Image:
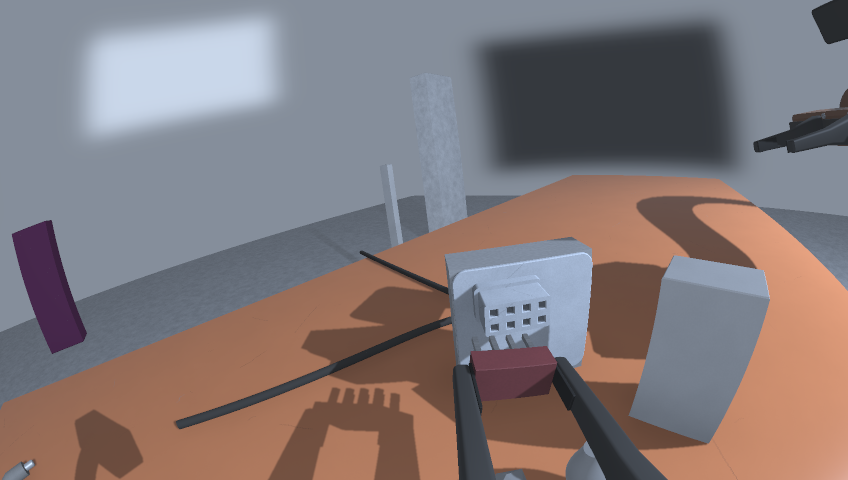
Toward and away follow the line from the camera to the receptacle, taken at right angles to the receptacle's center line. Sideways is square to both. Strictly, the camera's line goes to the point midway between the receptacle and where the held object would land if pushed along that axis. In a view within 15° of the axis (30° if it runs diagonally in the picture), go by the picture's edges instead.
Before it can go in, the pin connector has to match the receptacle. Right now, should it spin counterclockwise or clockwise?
counterclockwise
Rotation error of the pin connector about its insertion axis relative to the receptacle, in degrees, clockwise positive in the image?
+8
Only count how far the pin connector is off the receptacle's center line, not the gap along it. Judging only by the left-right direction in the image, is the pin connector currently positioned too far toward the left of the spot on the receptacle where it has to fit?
Yes
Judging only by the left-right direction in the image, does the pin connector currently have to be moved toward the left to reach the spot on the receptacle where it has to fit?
No
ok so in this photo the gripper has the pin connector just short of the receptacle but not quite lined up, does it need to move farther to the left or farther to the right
farther to the right
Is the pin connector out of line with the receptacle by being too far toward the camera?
No
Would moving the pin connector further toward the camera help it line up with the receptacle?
Yes
